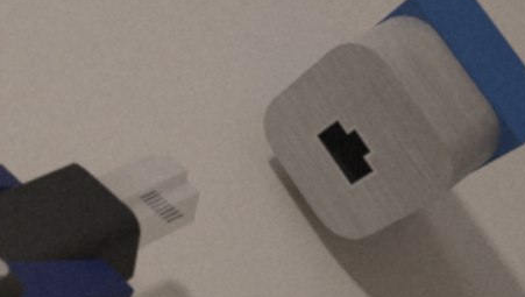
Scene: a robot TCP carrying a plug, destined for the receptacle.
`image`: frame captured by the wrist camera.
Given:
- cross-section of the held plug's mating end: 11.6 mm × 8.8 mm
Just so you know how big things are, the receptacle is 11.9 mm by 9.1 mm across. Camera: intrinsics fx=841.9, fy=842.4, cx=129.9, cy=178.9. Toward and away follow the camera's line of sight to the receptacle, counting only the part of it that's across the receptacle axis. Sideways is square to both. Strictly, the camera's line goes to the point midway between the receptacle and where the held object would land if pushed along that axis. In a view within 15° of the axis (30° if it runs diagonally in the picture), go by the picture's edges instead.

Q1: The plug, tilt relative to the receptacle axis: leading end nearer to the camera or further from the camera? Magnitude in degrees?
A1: 0°

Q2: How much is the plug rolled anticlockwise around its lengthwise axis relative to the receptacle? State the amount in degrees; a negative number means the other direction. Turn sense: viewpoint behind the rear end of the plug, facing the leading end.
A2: +30

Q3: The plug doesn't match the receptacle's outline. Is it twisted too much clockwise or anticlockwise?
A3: anticlockwise

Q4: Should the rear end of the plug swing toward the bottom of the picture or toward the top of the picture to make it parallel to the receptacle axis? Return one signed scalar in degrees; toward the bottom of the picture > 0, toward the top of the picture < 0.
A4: +4

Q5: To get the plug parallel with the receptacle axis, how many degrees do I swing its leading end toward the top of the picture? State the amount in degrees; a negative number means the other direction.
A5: +4

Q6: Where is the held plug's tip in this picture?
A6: [173, 186]

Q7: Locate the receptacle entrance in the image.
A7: [344, 152]

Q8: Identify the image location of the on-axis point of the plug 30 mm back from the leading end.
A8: [23, 257]

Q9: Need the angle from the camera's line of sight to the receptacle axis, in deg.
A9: 43°

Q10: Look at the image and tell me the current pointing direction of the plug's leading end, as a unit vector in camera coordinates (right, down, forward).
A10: [0.76, -0.34, 0.55]

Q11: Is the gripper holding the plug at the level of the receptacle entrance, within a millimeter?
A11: No

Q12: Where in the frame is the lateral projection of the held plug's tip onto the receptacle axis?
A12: [202, 243]

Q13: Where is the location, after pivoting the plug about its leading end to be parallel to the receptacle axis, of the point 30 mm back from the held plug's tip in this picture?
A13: [29, 268]

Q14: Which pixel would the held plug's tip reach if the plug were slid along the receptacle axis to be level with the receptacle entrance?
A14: [320, 103]
